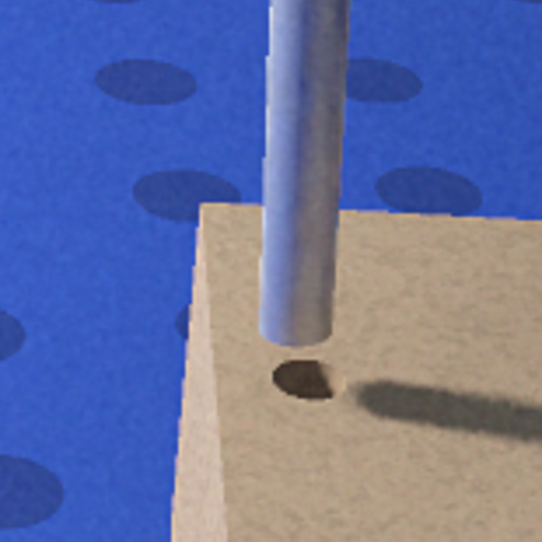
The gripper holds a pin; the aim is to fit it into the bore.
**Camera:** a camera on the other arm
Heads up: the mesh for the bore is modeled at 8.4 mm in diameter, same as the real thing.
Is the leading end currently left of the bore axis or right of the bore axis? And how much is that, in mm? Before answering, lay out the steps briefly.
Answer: Leading end at (295, 329), bore at (309, 379)
Gap along the axis ≈ 6.8 mm
Pushed straight in, it lands at (289, 382)
Its miss has a component of 19.8 px left
Scale that way ≈ 9.02 px/mm
Offset = 19.8 / 9.02 = 2.2 mm
Final answer: left, 2.2 mm
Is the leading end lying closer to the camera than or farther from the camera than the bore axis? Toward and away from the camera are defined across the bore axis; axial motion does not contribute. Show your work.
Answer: Leading end at (295, 329), bore at (309, 379)
Gap along the axis ≈ 6.8 mm
Pushed straight in, it lands at (289, 382)
Its miss has a component of 5.7 px closer to the camera
Scale that way ≈ 4.79 px/mm
Offset = 5.7 / 4.79 = 1.2 mm
Final answer: closer
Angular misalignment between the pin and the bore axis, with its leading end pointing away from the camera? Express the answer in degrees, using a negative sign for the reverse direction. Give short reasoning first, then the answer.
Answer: Leading end at (295, 329)
30 mm back along its center line: (307, 64)
If it were straight, that would be at (328, 69)
The difference has a component of 3.6 px farther from the camera
At about 4.33 px/mm, that's 3.6 / 4.33 = 0.8 mm
Its back end leans asin(0.8 / 30) = 2° that way, so its leading end points closer to the camera
Final answer: -2
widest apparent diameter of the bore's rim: 75 px
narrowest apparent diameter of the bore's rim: 40 px
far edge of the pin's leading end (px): (298, 311)
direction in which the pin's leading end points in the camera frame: [-0.01, 0.77, 0.64]
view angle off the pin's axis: 61°
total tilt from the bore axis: 4°
